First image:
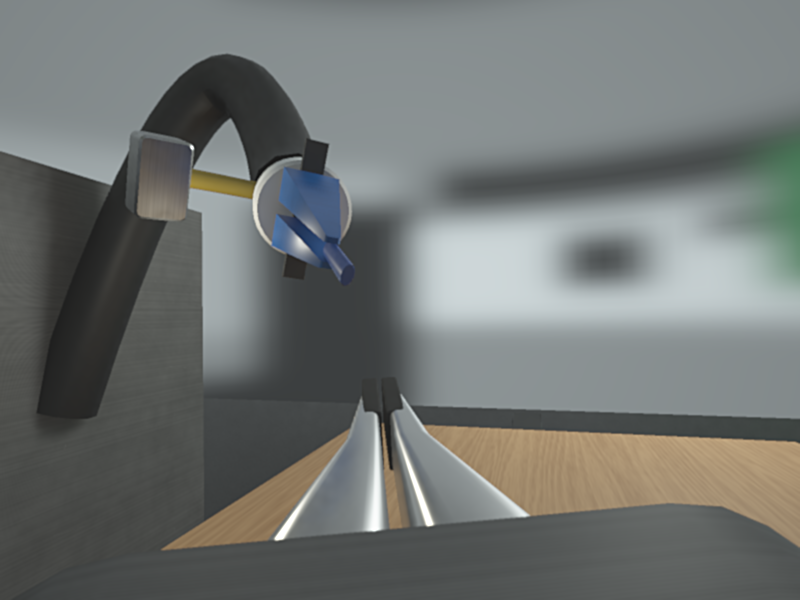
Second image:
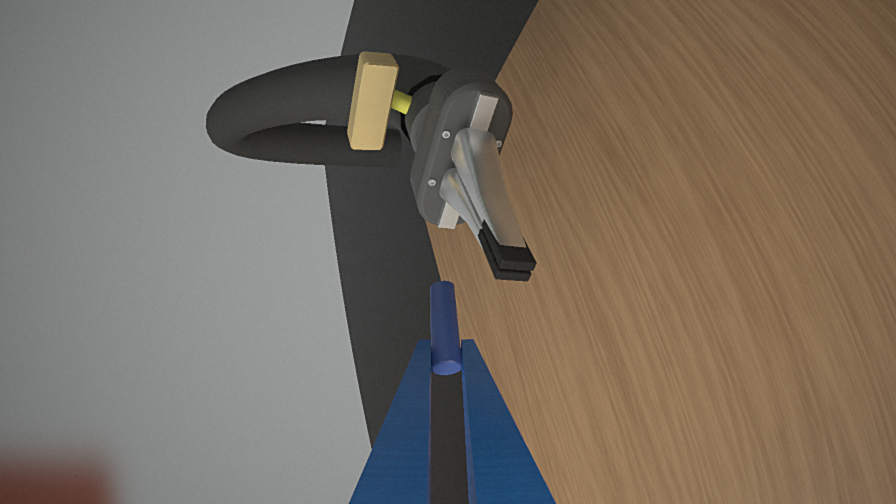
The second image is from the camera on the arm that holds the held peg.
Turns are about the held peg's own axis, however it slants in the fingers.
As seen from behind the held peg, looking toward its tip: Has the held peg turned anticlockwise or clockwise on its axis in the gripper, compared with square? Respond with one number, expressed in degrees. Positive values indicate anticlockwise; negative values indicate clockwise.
+7

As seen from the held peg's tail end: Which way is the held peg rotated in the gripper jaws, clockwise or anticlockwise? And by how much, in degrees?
anticlockwise, 7 deg

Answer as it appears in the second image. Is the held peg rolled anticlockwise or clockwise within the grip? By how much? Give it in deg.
anticlockwise, 7 deg

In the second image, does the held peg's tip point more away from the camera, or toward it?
away
